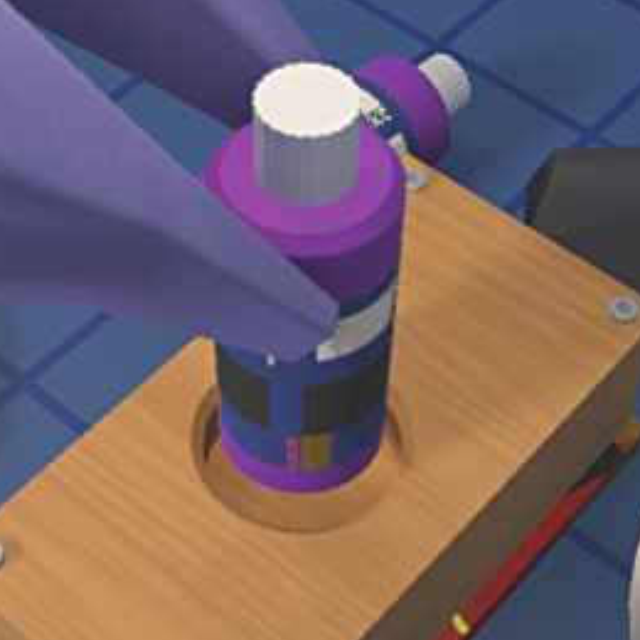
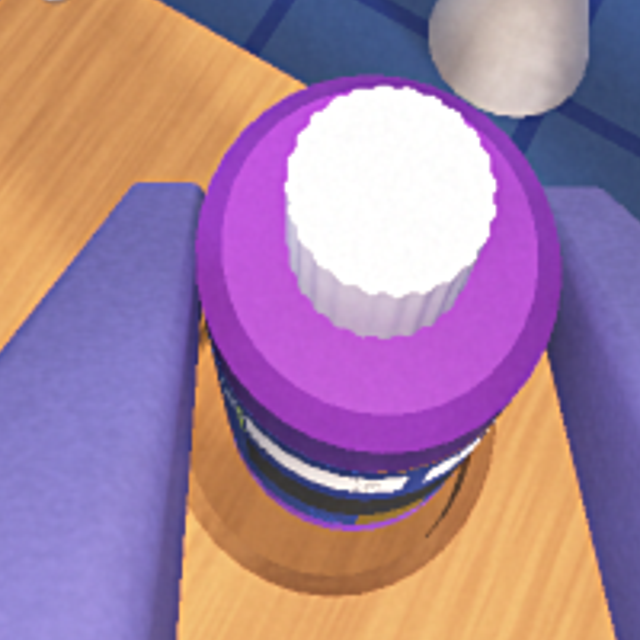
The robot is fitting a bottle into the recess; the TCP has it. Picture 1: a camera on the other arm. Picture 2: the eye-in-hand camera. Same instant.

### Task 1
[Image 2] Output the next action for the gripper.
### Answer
It's lined up and straight, so guide it straight in.
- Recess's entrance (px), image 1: (303, 436)
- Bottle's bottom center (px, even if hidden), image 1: (301, 432)
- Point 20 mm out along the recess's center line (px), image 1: (305, 363)
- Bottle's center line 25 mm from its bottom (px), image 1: (303, 334)
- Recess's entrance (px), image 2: (329, 398)
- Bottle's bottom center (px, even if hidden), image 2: (347, 392)
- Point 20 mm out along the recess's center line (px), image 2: (339, 359)
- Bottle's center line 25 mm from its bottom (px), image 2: (357, 342)
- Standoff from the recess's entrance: 3.8 mm
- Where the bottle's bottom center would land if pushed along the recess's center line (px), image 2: (345, 398)
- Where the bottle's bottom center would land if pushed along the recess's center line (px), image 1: (301, 445)
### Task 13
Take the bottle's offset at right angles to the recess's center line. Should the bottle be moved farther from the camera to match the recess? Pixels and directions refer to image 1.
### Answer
Yes
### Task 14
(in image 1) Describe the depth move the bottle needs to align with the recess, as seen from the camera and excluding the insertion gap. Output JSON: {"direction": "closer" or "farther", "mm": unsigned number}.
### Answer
{"direction": "farther", "mm": 1.8}
